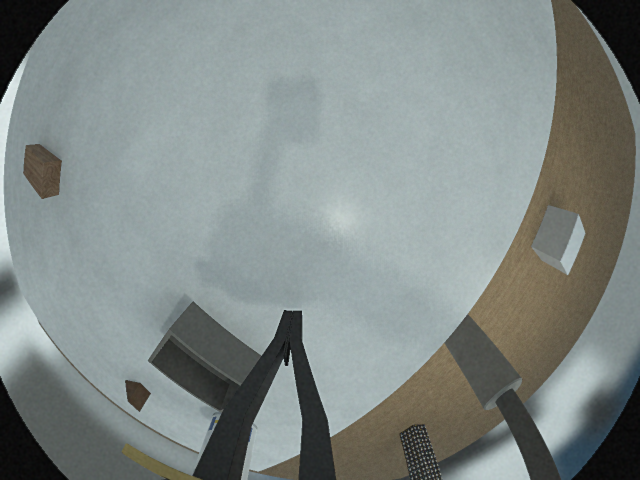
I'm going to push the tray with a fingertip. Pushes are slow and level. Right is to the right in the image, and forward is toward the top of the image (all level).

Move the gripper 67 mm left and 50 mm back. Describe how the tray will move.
It slides along with almost no turn.

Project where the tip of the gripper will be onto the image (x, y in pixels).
[224, 353]

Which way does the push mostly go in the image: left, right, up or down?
left

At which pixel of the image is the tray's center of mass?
[207, 361]

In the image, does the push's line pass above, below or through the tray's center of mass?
Through it

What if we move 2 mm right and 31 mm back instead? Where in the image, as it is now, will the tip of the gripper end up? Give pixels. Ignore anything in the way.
[298, 345]

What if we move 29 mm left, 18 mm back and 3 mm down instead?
[259, 329]
